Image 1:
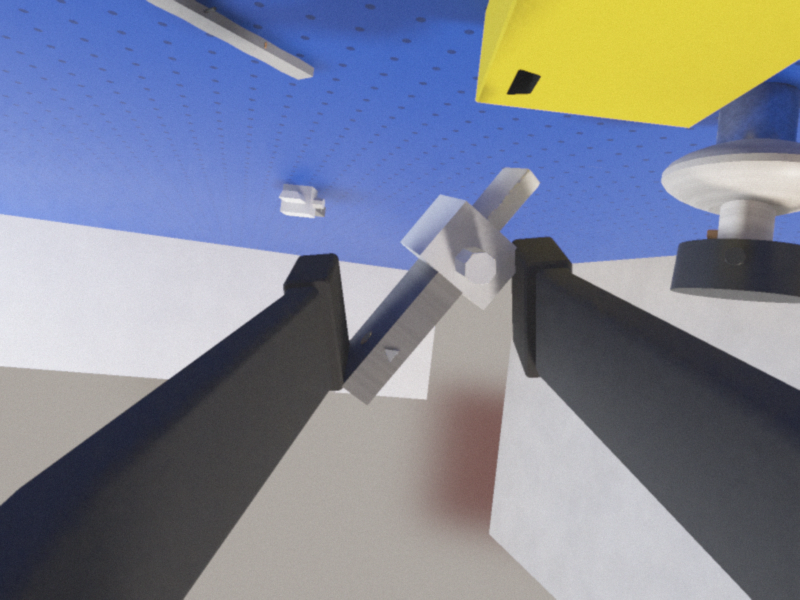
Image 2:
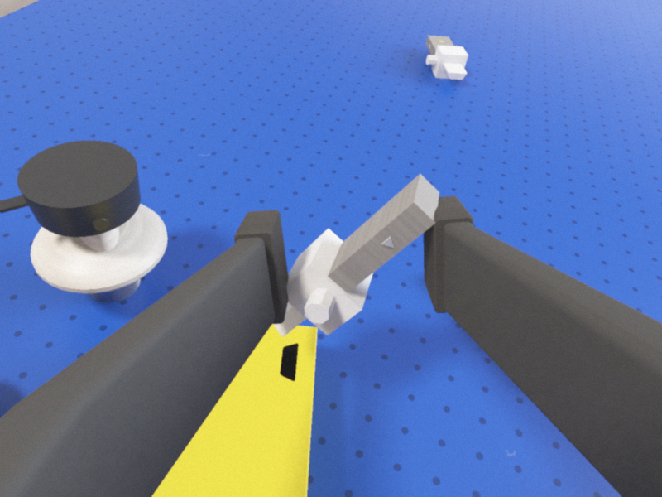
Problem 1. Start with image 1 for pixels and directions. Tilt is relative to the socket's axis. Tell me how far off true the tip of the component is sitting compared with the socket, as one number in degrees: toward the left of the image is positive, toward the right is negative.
-33°

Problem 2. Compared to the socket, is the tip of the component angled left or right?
Right.

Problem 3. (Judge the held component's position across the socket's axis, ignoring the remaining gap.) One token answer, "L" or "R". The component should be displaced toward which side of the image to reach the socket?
L

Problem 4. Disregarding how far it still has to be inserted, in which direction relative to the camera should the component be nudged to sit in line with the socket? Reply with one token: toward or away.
toward
